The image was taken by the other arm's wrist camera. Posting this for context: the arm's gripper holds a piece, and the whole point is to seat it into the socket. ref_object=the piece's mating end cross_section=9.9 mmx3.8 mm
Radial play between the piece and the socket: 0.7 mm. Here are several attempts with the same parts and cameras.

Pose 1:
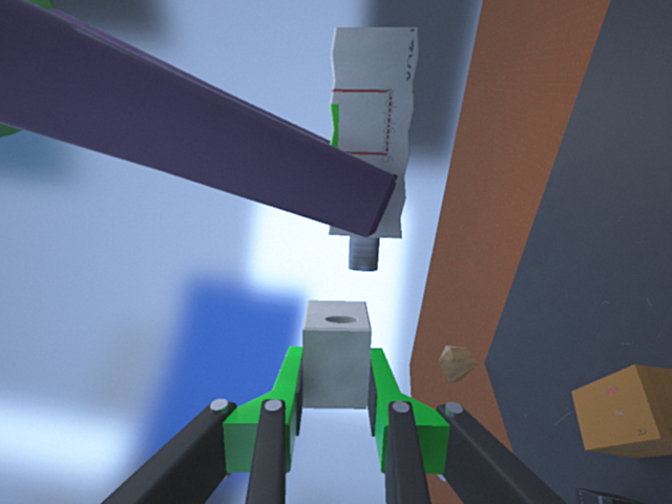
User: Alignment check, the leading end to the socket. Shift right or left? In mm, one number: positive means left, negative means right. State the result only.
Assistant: 6.5

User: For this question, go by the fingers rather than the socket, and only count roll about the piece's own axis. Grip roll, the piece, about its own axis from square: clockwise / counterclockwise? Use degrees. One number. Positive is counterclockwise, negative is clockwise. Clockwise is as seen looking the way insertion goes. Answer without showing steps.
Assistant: 0.0
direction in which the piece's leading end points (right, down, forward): [-0.03, 0.95, 0.32]

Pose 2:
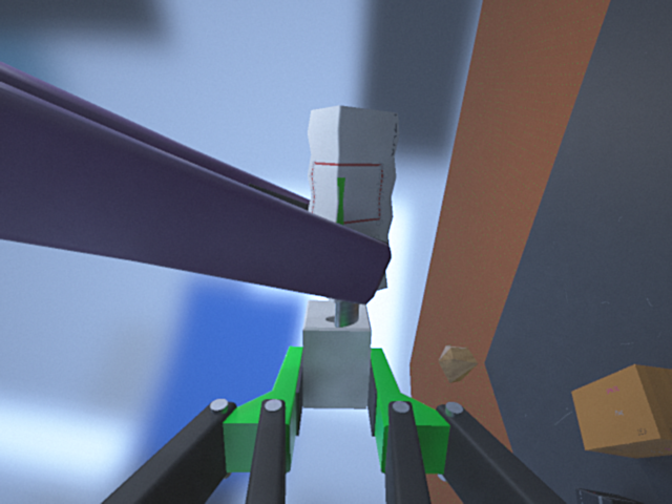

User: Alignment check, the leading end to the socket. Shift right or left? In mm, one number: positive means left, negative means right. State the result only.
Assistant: 1.9

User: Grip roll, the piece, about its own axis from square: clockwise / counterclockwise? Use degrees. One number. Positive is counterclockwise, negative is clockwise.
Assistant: 21.8
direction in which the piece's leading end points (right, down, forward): [-0.02, 0.96, 0.29]

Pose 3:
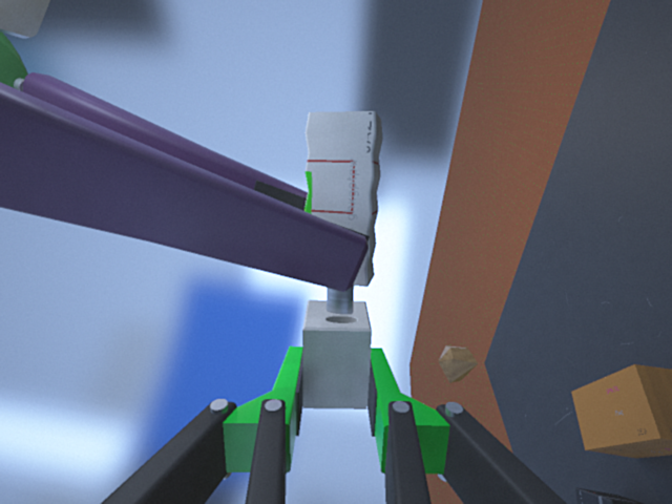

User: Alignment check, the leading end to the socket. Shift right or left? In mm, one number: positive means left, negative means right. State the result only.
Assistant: -0.8

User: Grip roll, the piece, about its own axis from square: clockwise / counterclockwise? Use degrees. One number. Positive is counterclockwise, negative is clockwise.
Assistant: -15.7
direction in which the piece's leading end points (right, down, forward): [-0.03, 0.97, 0.23]

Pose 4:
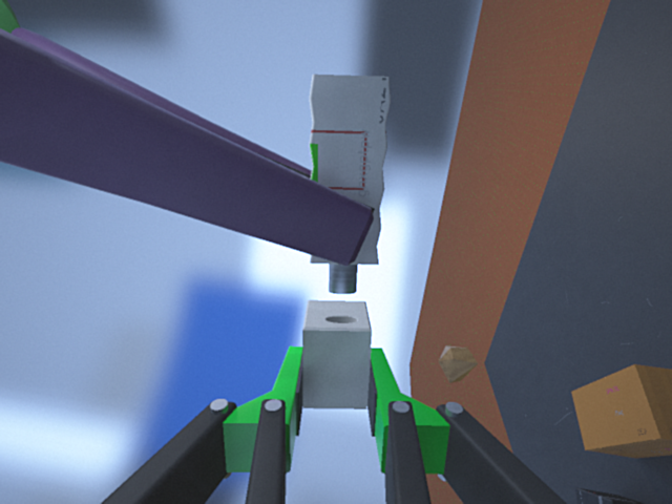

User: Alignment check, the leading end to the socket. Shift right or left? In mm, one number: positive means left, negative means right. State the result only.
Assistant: 0.0

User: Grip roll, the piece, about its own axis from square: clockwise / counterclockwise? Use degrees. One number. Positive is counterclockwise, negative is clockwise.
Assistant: 0.0
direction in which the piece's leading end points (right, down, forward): [-0.03, 0.95, 0.32]

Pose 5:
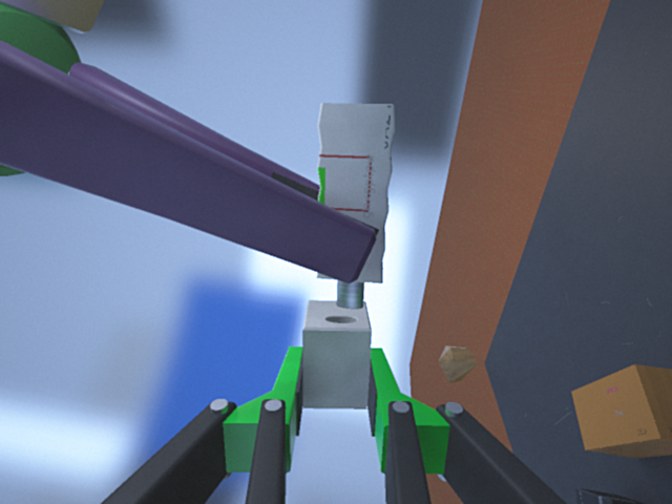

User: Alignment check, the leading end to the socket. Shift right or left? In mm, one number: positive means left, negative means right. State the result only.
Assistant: 2.7

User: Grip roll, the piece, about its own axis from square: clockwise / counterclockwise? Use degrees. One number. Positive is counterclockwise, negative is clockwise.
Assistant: -1.0
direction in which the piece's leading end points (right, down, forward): [-0.03, 0.95, 0.33]

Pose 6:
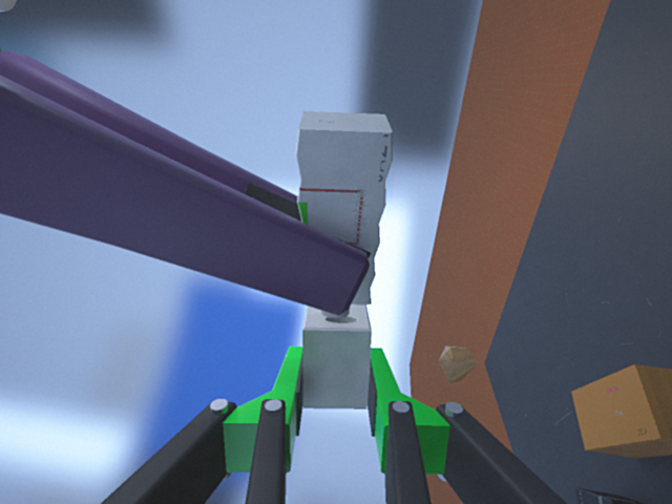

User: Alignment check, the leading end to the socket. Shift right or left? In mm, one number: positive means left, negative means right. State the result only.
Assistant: -2.2

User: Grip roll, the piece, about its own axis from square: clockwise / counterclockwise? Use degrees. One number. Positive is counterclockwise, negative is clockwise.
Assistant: 0.1
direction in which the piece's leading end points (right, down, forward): [-0.04, 0.79, 0.62]

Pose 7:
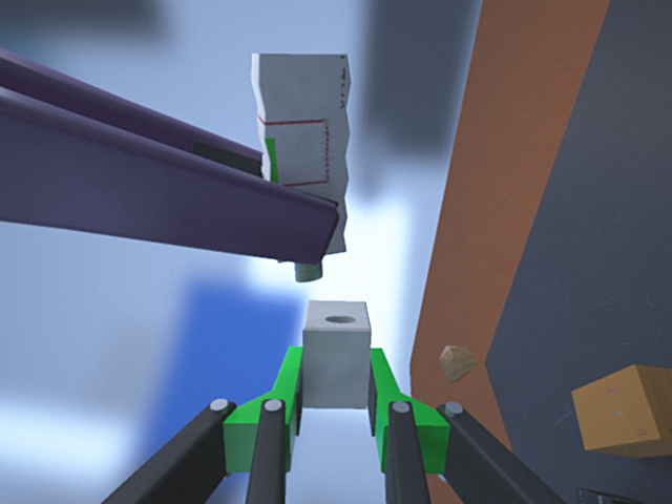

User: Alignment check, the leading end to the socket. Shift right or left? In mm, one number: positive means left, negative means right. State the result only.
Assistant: -11.4

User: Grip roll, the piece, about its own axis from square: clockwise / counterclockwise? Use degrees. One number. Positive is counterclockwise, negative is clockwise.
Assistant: 7.2
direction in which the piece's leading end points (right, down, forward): [0.00, 0.85, 0.52]

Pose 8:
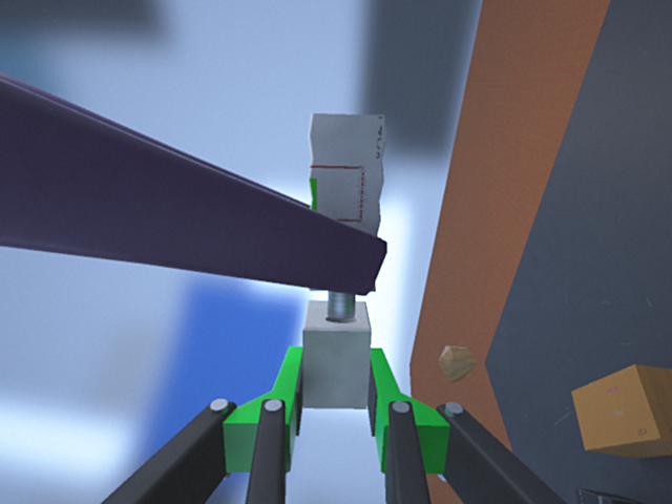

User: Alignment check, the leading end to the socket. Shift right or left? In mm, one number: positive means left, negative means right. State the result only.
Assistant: -0.2

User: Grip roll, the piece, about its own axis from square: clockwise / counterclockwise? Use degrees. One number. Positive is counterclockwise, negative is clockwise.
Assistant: -22.6
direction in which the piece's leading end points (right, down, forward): [-0.02, 0.95, 0.32]
